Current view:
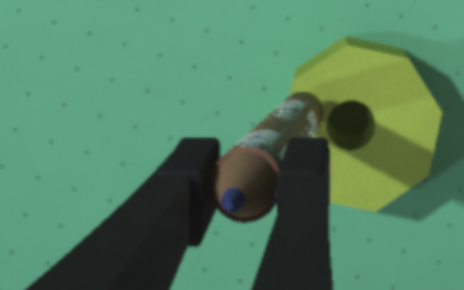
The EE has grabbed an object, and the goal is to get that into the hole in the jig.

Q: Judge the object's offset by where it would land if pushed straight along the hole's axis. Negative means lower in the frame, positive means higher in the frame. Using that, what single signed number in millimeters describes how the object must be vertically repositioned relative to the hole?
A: -7 mm

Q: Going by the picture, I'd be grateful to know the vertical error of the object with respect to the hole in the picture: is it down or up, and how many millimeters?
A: Up, 7 mm

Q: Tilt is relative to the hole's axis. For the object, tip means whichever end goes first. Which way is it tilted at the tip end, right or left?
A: right

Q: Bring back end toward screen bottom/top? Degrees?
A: Toward screen bottom, 6°

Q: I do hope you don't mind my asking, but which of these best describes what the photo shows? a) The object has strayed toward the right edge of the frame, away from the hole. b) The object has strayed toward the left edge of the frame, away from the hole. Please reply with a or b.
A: b

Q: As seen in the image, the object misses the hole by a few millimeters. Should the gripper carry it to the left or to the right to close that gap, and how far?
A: To the right, 15 mm
